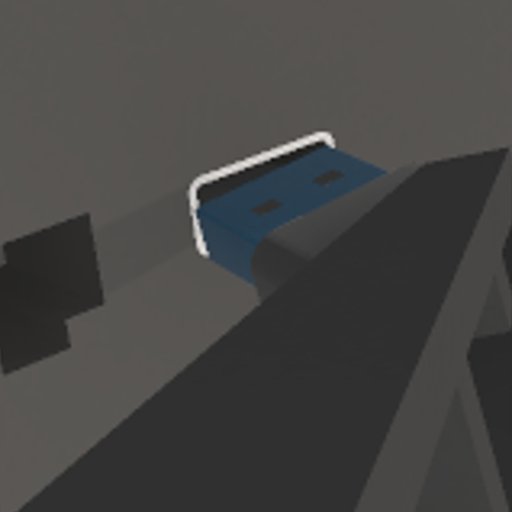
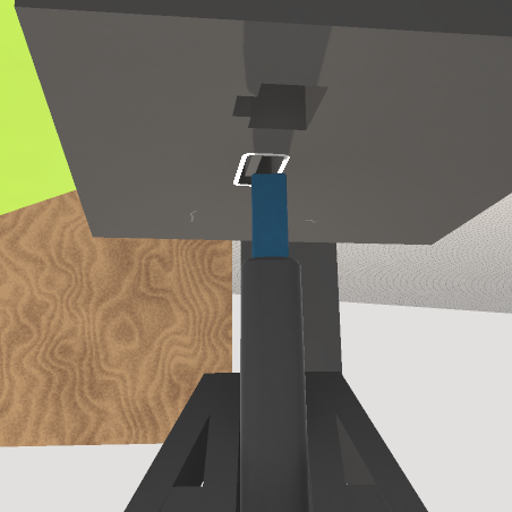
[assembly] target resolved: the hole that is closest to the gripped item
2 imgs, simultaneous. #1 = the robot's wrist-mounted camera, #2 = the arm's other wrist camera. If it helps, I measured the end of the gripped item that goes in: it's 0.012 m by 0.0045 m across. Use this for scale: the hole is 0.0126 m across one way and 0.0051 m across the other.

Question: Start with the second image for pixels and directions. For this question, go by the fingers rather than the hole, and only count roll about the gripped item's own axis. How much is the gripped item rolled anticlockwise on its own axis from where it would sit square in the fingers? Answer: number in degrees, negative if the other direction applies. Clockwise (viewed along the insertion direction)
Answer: -1
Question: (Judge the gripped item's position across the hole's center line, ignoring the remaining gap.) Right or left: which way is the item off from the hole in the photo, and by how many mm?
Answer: Right, 1.2 mm
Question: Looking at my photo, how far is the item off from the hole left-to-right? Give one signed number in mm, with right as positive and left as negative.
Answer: +1.2 mm
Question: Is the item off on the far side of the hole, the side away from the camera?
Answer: No
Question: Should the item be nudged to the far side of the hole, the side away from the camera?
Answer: Yes
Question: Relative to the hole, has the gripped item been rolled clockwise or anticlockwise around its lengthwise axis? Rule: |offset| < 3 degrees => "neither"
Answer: anticlockwise
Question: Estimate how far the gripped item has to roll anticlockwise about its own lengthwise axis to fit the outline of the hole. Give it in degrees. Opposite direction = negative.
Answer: -8
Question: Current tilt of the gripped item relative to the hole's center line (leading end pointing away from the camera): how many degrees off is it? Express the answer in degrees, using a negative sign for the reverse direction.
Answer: 8
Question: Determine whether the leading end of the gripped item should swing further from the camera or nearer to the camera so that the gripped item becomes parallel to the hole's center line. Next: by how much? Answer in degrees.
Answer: nearer, 8 degrees
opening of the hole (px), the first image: [266, 192]
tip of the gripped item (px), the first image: [269, 201]
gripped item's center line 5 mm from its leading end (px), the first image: [300, 217]
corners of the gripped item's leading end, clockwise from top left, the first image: [192, 207], [328, 143], [343, 195], [208, 261]
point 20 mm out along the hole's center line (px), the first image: [430, 241]
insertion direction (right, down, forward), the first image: [-0.66, -0.07, 0.75]
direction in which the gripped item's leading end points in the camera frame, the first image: [-0.54, -0.11, 0.83]
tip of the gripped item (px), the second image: [268, 192]
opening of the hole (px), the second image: [260, 170]
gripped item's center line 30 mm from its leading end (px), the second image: [272, 423]
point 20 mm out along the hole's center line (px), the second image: [261, 314]
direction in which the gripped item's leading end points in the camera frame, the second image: [-0.01, -0.89, 0.46]
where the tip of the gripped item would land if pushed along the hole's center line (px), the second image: [268, 165]
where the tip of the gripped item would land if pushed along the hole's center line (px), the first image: [239, 192]
